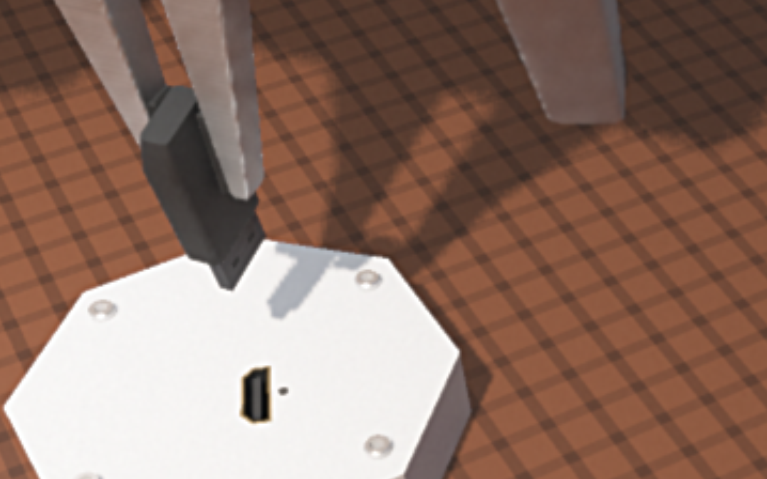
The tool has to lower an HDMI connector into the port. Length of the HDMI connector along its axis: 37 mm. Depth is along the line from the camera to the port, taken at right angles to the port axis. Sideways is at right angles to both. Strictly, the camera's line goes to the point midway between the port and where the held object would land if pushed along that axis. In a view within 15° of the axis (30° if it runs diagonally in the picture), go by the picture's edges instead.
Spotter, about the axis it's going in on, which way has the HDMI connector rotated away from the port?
Clockwise
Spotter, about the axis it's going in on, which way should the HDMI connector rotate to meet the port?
Counterclockwise
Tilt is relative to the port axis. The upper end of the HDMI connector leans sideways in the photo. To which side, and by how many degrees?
Left, 5°
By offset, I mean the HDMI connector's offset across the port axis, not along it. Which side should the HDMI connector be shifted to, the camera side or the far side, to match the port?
The camera side, 16 mm.
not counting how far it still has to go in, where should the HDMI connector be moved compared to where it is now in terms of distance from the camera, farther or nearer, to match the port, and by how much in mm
nearer, 16 mm
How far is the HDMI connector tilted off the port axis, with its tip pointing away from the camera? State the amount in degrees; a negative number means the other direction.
9
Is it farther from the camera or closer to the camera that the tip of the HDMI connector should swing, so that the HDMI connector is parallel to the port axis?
Closer
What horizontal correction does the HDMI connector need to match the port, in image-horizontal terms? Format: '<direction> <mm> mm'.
left 5 mm
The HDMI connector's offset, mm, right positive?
5 mm
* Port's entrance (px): [255, 395]
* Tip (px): [239, 261]
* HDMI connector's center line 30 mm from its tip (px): [185, 146]
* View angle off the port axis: 47°
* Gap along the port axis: 19 mm
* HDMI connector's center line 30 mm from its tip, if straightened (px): [193, 125]
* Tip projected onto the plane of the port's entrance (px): [264, 335]
